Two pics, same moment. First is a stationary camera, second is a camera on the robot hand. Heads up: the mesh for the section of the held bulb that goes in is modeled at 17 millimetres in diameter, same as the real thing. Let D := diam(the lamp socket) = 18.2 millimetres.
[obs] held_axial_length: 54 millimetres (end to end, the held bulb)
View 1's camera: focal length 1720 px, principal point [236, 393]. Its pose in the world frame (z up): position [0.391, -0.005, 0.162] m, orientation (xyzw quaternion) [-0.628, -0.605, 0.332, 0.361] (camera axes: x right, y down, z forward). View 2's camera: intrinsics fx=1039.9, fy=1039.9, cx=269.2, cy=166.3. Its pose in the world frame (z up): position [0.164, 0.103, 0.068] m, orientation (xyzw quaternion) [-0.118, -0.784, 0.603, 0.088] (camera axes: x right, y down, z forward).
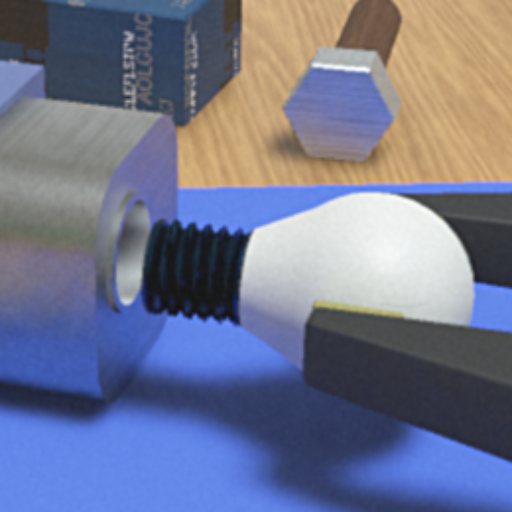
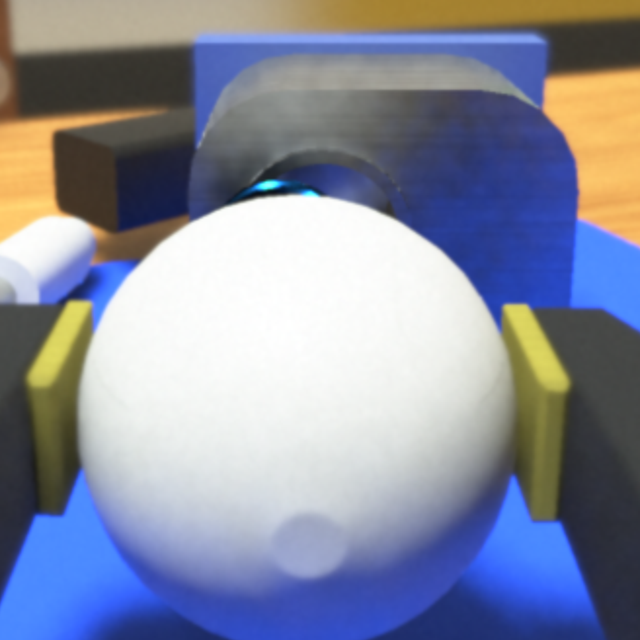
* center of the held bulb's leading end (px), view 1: [153, 265]
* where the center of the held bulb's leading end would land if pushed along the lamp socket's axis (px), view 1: [124, 261]

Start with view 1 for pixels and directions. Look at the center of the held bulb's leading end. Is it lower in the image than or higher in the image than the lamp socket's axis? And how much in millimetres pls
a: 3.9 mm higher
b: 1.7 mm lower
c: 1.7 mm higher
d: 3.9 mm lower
b

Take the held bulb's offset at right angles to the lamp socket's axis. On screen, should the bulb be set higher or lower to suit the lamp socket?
higher
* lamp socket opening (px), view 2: [322, 238]

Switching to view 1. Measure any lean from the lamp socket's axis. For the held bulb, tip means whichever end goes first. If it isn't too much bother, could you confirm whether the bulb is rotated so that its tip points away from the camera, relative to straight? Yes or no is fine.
No

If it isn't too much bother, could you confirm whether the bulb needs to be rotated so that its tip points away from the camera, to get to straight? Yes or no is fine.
Yes
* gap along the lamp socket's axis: 5.1 mm
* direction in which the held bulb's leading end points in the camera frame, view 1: [-0.97, -0.15, 0.17]

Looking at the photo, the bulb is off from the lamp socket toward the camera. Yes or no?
Yes
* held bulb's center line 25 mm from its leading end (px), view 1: [297, 285]
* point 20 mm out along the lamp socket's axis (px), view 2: [326, 303]
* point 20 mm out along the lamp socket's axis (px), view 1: [245, 268]
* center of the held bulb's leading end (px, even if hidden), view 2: [281, 247]

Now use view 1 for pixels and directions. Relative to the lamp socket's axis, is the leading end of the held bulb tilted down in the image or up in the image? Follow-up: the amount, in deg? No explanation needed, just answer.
1 degree down
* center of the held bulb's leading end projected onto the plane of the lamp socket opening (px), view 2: [281, 233]
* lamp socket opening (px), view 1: [133, 252]
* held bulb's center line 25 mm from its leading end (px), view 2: [290, 343]
